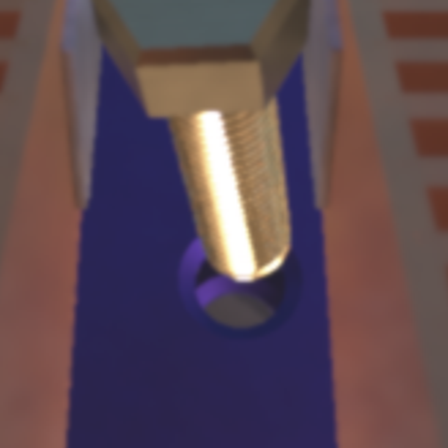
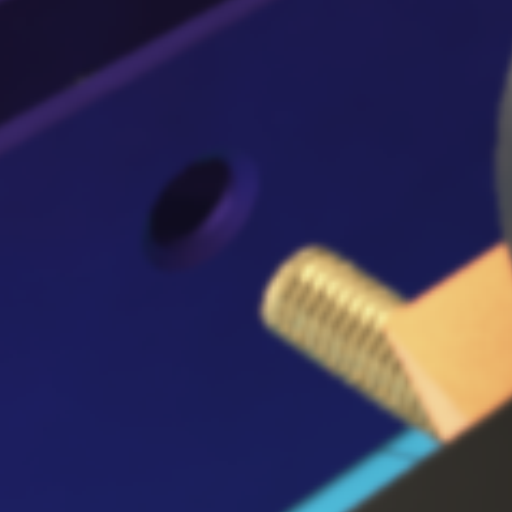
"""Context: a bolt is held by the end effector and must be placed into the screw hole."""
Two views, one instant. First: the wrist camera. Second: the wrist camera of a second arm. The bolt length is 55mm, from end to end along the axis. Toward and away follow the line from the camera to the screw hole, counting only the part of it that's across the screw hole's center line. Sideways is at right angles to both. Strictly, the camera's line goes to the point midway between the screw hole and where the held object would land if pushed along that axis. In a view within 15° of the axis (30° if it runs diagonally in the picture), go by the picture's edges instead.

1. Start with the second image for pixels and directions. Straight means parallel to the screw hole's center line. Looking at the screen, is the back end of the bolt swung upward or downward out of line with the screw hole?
upward

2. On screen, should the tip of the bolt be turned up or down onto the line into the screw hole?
up

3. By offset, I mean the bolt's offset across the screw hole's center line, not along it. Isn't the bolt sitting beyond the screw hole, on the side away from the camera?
No
